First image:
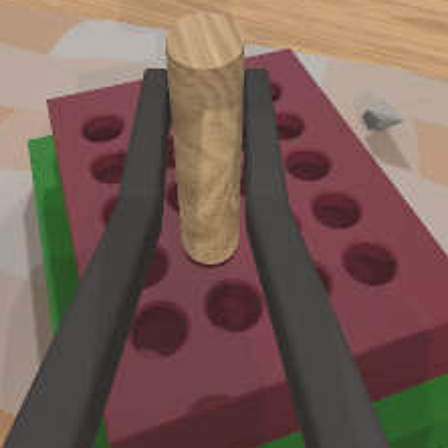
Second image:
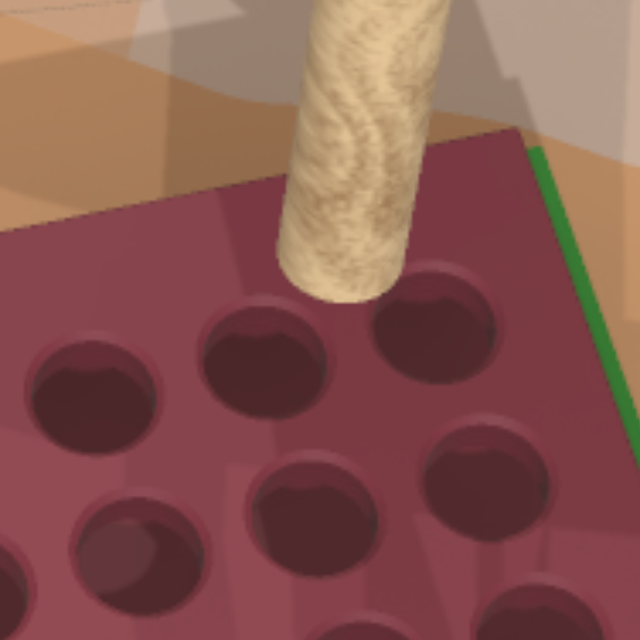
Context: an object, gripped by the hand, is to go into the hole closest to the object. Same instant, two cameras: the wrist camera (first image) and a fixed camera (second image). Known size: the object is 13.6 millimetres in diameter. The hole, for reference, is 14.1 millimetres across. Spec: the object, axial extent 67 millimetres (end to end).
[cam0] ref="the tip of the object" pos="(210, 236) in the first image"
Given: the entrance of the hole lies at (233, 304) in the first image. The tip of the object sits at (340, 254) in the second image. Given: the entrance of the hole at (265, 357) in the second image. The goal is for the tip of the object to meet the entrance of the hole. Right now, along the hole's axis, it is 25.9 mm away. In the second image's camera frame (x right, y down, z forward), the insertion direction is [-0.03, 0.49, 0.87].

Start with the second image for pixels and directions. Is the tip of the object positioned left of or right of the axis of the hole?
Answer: right
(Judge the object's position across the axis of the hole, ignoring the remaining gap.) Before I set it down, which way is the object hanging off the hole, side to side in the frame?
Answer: Right
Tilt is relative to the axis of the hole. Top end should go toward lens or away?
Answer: toward
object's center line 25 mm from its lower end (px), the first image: (208, 178)
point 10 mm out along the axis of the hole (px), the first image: (233, 279)
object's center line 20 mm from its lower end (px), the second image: (360, 130)
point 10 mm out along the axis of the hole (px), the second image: (274, 316)
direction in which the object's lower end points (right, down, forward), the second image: [-0.04, 0.66, 0.75]
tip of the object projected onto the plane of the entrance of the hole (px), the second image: (315, 363)
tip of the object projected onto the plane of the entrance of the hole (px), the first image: (212, 304)
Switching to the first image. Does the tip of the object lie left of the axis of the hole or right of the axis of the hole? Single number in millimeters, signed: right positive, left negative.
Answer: -5.6
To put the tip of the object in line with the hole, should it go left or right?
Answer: right
